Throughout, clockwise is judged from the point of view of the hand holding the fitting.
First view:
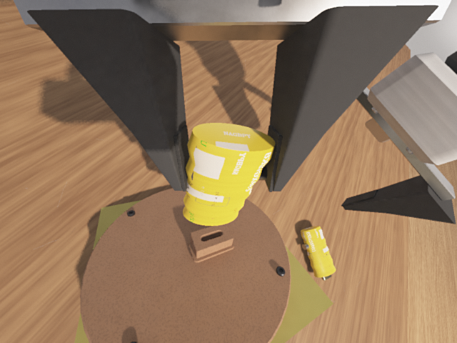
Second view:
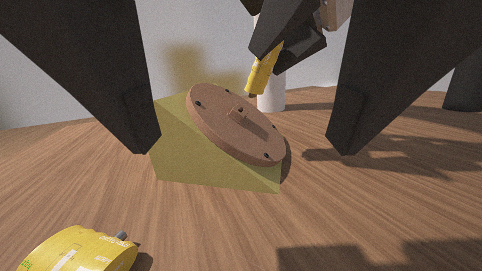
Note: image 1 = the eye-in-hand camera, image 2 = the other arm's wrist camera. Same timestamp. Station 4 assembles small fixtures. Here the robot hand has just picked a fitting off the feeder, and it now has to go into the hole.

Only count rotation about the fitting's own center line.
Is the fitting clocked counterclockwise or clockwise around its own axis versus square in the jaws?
counterclockwise
